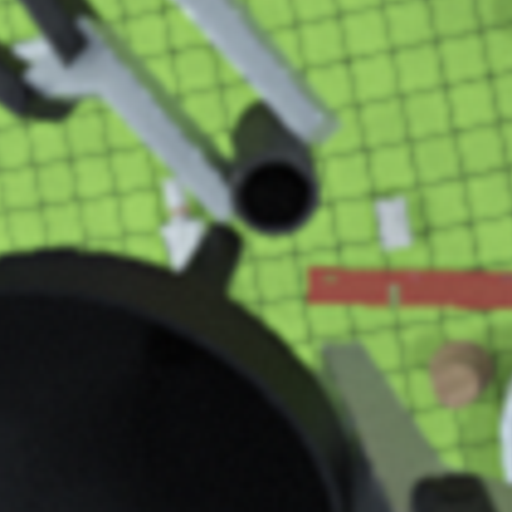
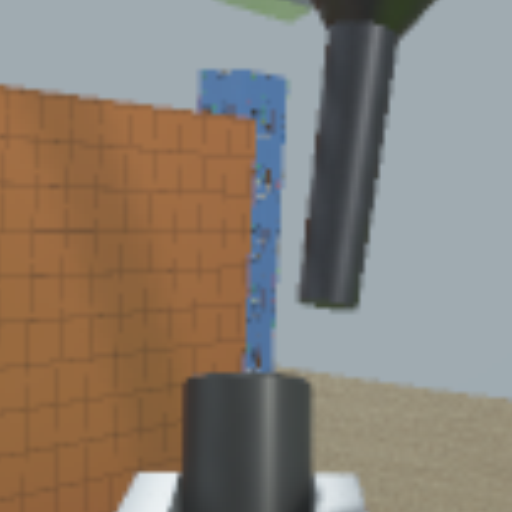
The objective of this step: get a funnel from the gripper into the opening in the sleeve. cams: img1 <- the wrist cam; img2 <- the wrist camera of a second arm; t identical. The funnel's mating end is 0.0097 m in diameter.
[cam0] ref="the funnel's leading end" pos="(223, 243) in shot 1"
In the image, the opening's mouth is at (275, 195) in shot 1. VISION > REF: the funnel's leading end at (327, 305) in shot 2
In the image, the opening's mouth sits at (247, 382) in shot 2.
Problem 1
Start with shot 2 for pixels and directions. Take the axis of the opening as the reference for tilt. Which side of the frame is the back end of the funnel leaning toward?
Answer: Right

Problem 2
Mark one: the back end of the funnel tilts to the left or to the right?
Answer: right

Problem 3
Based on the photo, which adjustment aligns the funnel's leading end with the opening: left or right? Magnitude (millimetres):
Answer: left, 10.1 mm

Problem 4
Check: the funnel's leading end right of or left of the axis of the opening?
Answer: right

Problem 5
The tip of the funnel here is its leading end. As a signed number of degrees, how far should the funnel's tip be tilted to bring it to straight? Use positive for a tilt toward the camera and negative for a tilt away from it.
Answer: +6°

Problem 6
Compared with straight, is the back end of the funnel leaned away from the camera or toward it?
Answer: Toward the camera

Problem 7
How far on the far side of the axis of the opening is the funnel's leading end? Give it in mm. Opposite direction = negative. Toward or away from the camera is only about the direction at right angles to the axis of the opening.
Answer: -2.7

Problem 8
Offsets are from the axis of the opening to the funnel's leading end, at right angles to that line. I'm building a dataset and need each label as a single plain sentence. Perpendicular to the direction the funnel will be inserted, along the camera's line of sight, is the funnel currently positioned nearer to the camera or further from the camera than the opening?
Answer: It is positioned nearer to the camera.
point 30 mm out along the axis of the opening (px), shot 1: (280, 259)
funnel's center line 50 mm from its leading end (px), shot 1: (147, 389)
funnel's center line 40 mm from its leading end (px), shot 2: (366, 10)
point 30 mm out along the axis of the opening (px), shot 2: (250, 159)
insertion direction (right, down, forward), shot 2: [0.00, 0.90, -0.43]
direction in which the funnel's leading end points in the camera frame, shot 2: [-0.14, 0.93, -0.33]
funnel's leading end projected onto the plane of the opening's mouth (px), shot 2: (327, 378)
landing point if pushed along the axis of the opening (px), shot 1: (224, 224)

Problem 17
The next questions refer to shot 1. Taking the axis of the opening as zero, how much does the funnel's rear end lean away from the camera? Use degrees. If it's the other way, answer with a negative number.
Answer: 1

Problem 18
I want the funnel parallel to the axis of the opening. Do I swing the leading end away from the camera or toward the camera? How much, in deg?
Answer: away, 1°

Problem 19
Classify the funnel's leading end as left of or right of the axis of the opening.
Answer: left

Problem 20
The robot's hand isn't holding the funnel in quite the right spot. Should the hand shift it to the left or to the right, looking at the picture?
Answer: It should shift it to the right.
